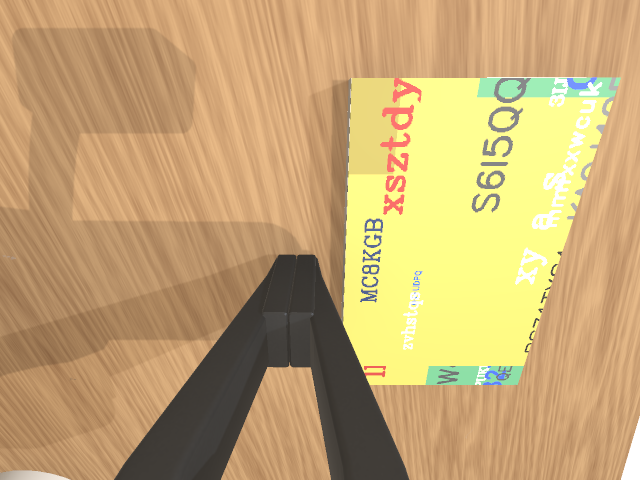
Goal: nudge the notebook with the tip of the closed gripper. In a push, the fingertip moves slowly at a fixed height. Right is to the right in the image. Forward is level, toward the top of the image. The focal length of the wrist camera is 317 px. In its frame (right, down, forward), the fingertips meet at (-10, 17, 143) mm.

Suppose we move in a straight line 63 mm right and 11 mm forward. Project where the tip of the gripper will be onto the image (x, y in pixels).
(440, 255)

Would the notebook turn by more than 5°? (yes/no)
no
